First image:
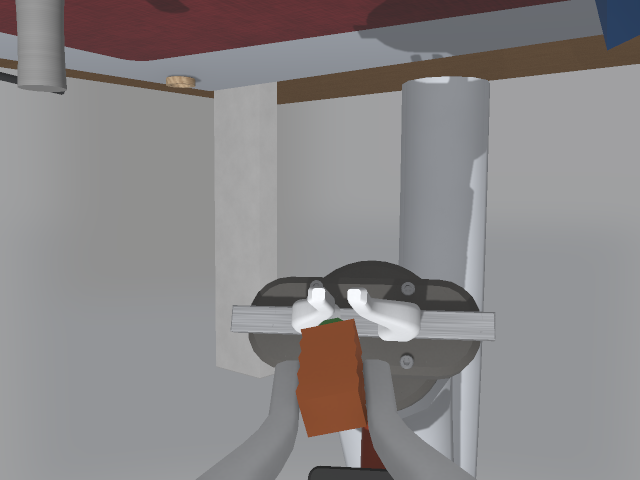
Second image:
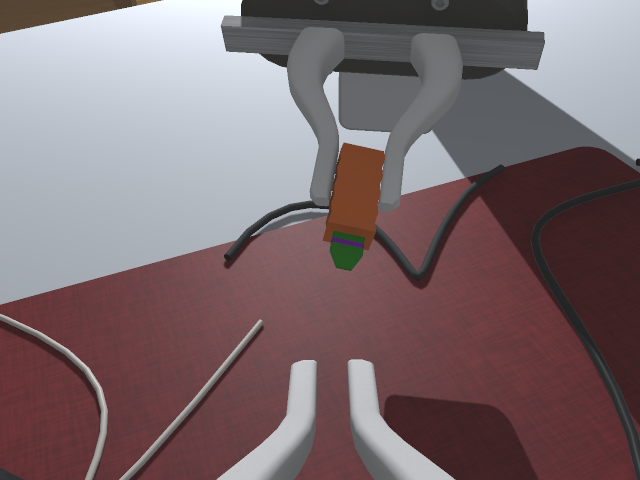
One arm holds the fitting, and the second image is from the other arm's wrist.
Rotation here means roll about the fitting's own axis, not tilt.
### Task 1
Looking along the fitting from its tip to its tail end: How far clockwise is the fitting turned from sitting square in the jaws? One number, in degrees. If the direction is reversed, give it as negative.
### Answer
11.9
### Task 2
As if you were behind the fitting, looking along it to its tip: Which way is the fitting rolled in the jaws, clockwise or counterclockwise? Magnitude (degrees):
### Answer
counterclockwise, 11.9 degrees
